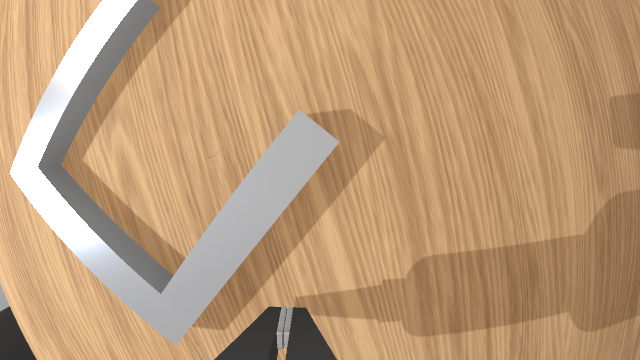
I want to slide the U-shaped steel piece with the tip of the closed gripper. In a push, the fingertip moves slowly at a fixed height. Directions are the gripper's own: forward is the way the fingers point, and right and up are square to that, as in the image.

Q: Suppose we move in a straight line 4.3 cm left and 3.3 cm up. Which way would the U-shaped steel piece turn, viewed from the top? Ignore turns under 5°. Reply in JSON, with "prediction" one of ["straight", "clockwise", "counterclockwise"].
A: {"prediction": "straight"}

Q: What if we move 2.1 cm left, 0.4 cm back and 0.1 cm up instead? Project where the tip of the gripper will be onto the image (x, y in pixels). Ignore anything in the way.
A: (234, 314)

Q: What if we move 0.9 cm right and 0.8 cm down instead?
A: (310, 331)

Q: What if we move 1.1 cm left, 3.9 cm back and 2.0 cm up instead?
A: (236, 317)

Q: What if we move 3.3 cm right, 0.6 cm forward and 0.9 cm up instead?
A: (368, 288)

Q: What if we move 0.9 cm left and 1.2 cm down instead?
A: (267, 337)
